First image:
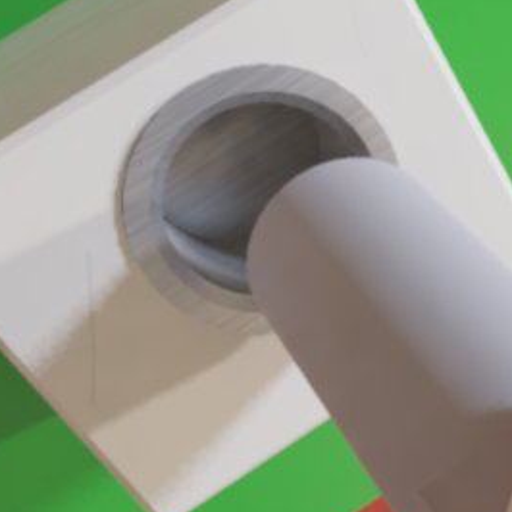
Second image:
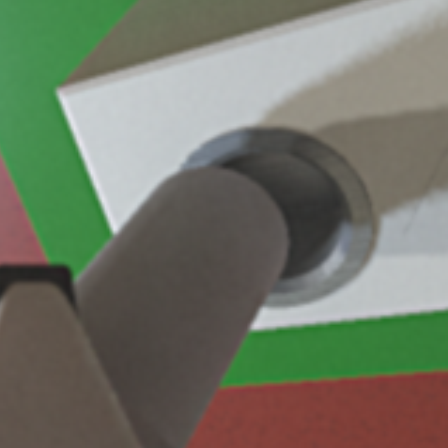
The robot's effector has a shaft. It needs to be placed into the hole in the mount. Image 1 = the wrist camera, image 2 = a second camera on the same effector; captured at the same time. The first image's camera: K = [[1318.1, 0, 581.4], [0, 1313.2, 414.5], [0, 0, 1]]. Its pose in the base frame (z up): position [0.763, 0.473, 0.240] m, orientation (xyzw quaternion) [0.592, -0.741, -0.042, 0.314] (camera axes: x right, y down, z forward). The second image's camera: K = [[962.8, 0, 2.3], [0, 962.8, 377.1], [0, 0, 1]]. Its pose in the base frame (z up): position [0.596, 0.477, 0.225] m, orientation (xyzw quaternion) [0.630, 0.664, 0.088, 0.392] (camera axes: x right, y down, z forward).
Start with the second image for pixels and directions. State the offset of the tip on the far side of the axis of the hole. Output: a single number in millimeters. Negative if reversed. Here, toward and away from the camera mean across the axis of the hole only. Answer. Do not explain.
-2
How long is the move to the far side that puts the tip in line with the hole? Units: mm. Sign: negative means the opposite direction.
2
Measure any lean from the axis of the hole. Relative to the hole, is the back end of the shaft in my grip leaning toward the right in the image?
No
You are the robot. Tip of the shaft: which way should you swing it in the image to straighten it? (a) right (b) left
b
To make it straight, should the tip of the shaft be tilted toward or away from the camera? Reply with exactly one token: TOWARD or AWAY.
TOWARD
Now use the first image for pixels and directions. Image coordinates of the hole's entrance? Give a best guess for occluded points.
[269, 206]
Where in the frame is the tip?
[345, 252]
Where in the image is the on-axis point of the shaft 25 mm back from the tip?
[412, 332]
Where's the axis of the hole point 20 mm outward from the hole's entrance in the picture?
[303, 253]
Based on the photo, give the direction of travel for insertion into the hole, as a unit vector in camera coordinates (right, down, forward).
[-0.42, -0.43, 0.80]
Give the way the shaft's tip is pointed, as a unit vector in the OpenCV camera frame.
[-0.46, -0.49, 0.74]
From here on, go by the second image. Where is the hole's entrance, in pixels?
[264, 224]
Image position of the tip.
[213, 235]
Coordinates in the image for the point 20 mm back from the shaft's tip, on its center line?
[178, 286]
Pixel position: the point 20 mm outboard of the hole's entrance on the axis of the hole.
[239, 279]
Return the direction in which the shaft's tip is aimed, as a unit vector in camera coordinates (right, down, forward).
[0.46, -0.54, 0.71]
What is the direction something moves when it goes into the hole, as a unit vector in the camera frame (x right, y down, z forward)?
[0.41, -0.61, 0.68]
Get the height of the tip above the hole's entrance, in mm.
13
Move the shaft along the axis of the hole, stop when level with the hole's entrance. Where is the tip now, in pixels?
[231, 200]
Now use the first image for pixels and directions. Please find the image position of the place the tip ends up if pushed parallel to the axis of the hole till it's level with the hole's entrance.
[320, 221]
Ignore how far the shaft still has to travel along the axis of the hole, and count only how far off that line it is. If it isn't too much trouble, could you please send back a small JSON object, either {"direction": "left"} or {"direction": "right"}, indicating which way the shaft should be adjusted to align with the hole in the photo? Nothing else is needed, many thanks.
{"direction": "left"}
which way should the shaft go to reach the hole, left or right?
left
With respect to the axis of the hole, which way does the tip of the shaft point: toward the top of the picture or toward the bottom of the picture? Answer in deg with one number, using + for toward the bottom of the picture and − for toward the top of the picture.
-4
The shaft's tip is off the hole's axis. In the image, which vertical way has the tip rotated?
Up
